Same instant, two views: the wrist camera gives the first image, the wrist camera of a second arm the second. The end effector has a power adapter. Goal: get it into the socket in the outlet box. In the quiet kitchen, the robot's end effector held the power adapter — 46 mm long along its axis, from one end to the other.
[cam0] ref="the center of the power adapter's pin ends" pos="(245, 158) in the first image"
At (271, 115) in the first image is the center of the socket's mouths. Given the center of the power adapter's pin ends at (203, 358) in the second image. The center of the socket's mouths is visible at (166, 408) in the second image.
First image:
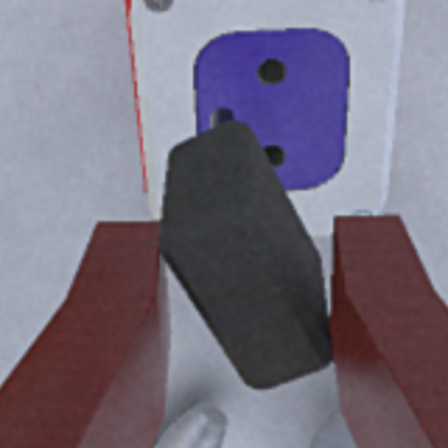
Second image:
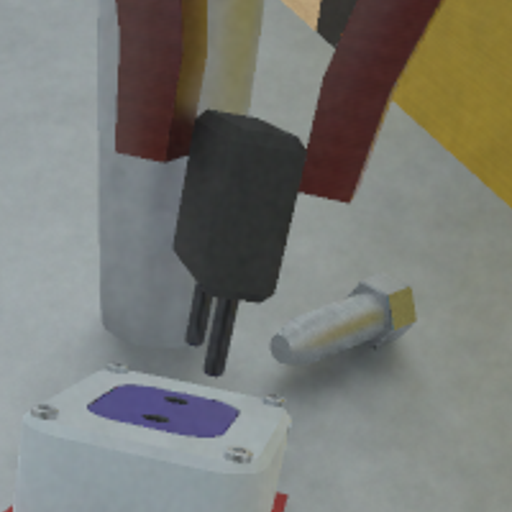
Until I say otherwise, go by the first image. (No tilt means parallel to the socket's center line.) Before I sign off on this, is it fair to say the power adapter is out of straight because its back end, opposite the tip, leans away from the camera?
No
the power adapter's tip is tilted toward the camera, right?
no
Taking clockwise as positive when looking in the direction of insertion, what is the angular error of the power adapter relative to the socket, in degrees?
-25°
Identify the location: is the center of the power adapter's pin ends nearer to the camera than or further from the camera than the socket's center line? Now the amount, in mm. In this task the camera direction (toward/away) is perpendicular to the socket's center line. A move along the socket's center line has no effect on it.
further, 1.0 mm
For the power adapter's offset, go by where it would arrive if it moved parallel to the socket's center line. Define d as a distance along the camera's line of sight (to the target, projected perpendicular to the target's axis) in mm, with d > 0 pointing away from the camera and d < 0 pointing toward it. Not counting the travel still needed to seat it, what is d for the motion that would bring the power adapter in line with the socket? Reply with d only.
-1.0
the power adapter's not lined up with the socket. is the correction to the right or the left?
to the right
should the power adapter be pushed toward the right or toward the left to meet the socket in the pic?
toward the right
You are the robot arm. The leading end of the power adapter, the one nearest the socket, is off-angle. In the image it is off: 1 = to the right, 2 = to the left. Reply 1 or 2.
1
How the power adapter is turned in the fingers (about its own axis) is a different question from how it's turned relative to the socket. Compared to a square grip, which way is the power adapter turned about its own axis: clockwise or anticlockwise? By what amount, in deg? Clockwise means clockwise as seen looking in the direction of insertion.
anticlockwise, 25°
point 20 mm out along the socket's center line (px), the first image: (280, 176)
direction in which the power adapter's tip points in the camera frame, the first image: [0.01, -0.56, 0.83]
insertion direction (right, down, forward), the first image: [-0.04, -0.64, 0.77]
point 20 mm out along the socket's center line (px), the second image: (182, 315)
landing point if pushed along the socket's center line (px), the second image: (193, 412)
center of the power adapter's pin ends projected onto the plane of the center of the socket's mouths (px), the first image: (242, 123)
